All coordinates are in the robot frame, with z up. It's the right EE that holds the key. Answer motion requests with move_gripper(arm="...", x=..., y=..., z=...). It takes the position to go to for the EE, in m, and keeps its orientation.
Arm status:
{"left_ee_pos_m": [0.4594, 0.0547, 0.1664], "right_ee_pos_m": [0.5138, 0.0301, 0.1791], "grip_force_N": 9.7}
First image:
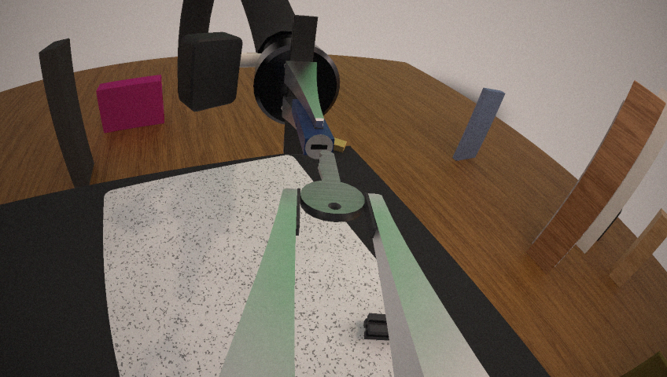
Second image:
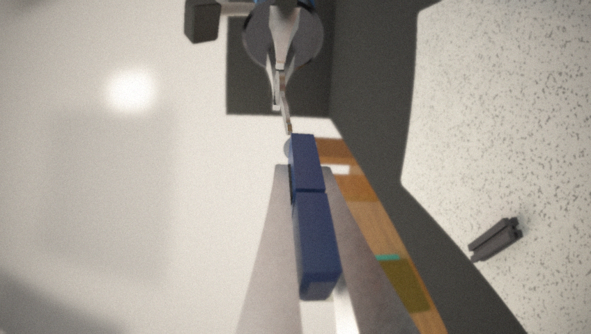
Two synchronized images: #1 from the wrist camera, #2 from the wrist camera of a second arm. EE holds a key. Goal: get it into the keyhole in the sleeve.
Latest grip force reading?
9.7 N
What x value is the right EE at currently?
0.5138
